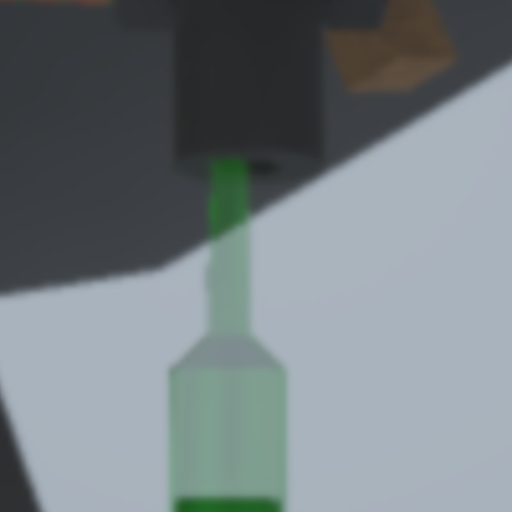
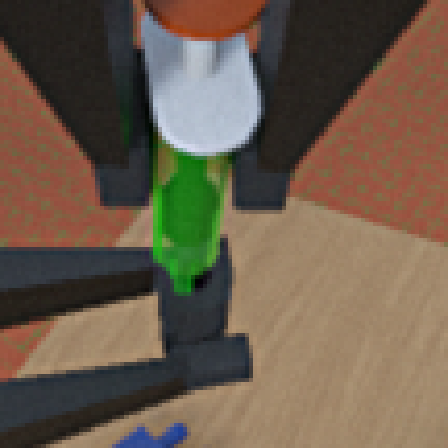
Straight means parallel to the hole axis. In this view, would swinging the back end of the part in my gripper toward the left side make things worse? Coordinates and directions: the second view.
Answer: No

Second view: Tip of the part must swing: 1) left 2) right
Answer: 2

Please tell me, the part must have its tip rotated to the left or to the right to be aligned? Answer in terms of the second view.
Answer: To the right.

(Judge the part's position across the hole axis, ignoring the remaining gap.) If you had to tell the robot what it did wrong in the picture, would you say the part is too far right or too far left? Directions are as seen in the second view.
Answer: I'd say it's too far left.

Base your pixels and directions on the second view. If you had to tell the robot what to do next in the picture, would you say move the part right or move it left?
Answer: I'd say move it right.

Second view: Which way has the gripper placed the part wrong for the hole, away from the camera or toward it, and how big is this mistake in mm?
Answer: Toward the camera, 2.1 mm.
